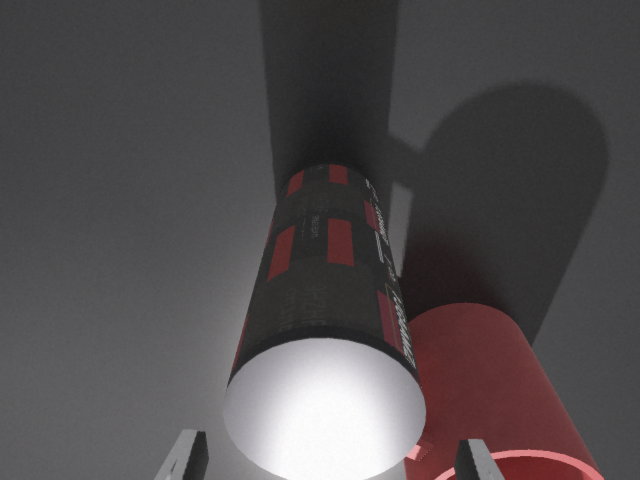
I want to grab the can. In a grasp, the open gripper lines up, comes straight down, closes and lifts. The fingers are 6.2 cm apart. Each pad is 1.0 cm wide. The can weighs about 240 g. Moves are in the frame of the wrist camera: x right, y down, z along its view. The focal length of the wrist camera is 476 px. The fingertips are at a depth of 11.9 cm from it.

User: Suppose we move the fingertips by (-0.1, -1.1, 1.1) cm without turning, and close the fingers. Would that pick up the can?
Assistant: Yes
